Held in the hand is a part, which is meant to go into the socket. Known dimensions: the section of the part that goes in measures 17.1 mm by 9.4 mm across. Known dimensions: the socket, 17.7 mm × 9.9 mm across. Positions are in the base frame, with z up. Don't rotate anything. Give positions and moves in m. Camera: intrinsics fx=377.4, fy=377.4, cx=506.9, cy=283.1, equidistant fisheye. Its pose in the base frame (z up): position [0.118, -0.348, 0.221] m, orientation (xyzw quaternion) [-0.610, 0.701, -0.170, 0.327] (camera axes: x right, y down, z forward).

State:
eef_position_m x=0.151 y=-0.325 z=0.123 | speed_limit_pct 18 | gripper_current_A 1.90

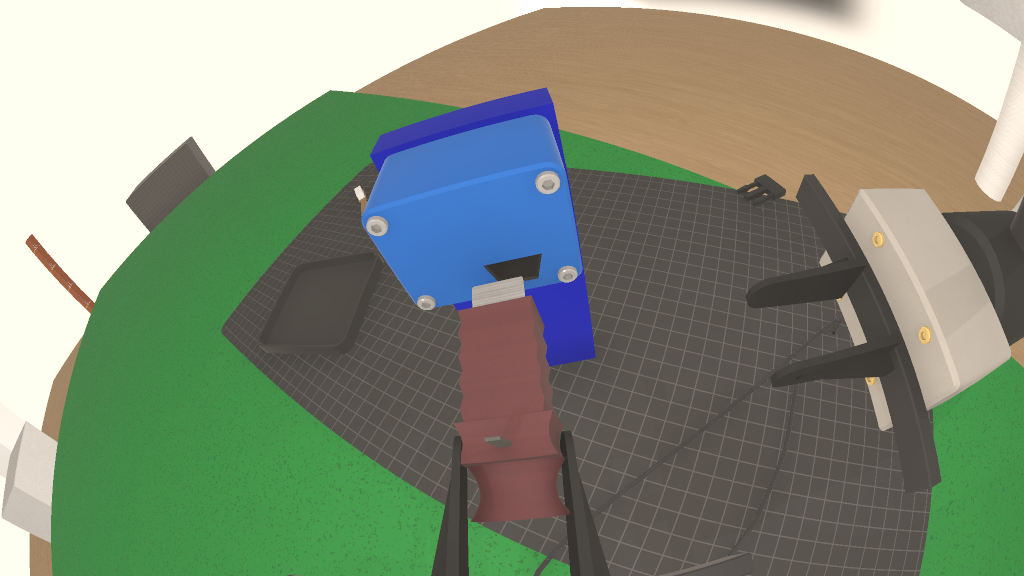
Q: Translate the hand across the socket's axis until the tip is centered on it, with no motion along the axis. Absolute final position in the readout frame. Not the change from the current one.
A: x=0.151 y=-0.331 z=0.124
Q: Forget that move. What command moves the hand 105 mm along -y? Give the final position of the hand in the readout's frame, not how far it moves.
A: x=0.151 y=-0.430 z=0.123
